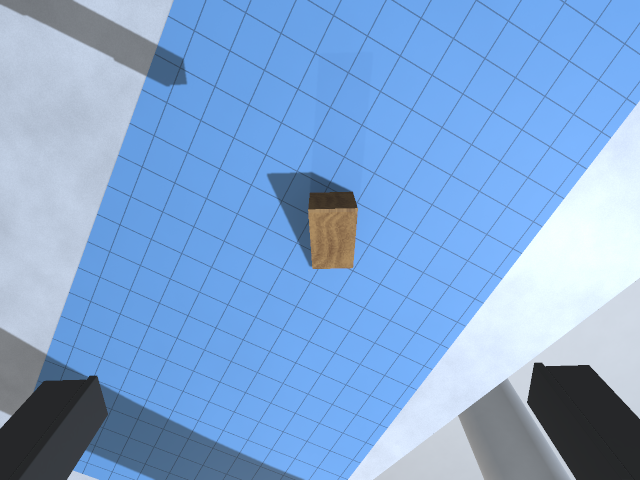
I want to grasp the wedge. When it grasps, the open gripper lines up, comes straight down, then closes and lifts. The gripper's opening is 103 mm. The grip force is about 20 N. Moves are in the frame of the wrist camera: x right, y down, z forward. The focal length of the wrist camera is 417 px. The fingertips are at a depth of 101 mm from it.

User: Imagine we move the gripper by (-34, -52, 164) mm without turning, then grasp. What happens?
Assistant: A finger hits the wedge on the way in.

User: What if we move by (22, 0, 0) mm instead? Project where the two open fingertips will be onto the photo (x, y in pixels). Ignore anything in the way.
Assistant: (194, 394) and (621, 382)

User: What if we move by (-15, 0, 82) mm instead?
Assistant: (165, 325) and (400, 318)

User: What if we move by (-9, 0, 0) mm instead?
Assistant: (68, 394) and (494, 382)
